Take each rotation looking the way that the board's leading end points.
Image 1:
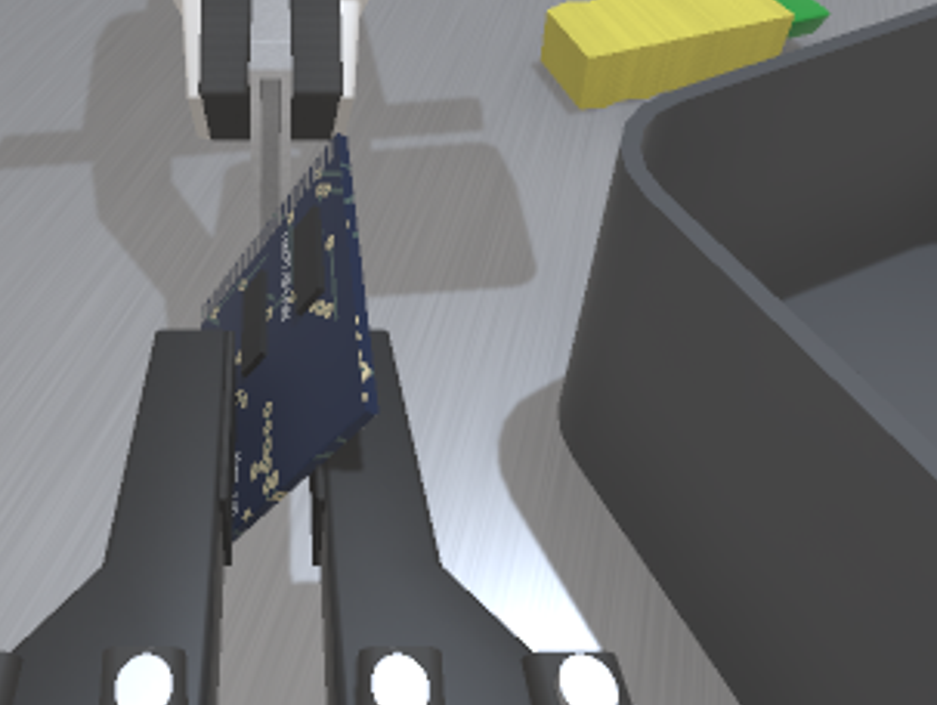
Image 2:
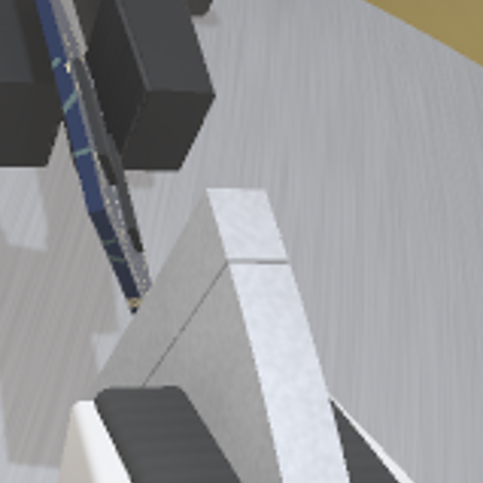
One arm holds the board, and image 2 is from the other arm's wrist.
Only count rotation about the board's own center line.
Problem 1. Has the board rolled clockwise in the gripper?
yes
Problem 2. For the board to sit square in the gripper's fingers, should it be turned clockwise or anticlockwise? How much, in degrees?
29.1 degrees anticlockwise
